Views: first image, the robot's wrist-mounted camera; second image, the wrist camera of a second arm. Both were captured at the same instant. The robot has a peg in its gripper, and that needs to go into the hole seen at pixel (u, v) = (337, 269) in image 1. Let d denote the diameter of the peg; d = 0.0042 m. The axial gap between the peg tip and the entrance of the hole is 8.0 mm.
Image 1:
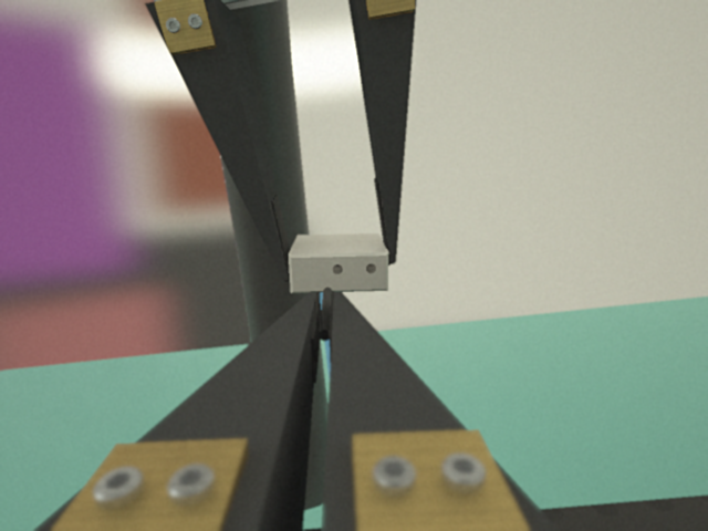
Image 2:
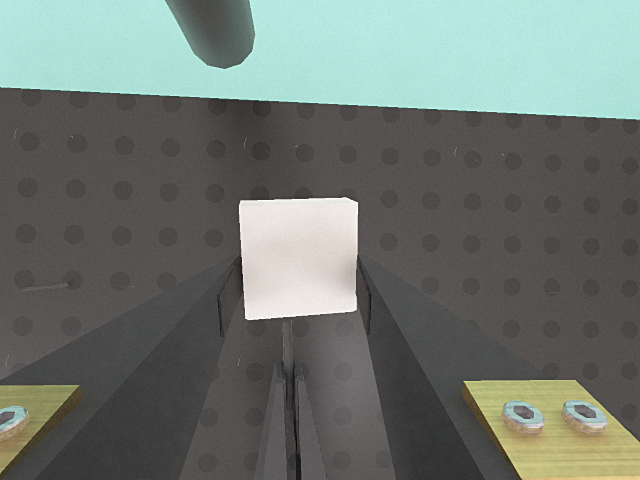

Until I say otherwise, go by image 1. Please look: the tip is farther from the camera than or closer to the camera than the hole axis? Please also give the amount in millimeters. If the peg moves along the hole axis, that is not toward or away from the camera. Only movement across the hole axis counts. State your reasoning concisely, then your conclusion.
Image 1: tip at (327, 291), hole at (337, 269)
Image 2: tip at (287, 320), hole at (298, 310)
Let g be the gap along the axis, d the offset away from image 1's camera, and s the offset to the right in image 1
s ≈ -4.0 mm
In image 1 it looks 9.9 mm out along the axis: 0.28 g + 0.96 d + 0.04 s = 9.9
In image 2 it looks 4.4 mm out along the axis: 0.92 g - 0.39 d - 0.07 s = 4.4
Solving: g = 7.9 mm, d = 8.2 mm
Answer: farther, 8.2 mm
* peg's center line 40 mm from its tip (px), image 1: (325, 329)
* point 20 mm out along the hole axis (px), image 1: (337, 283)
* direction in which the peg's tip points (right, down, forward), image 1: [-0.04, -0.27, 0.96]
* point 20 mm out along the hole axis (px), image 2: (299, 352)
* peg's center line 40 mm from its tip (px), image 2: (289, 398)
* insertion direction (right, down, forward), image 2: [-0.01, -0.98, -0.22]
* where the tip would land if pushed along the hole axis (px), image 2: (286, 303)
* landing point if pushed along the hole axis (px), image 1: (328, 286)

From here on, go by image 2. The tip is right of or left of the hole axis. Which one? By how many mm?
left, 5.2 mm

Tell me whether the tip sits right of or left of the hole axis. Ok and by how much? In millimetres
left, 5.2 mm
